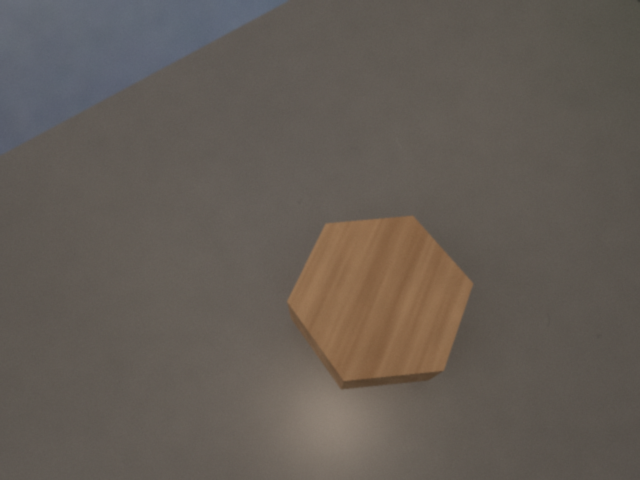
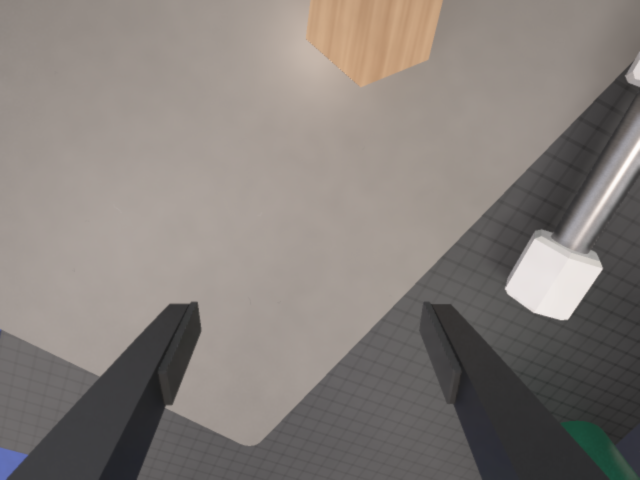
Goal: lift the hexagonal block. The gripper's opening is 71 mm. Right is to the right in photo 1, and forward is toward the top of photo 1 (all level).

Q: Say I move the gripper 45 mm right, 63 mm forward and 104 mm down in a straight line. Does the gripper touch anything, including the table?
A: No
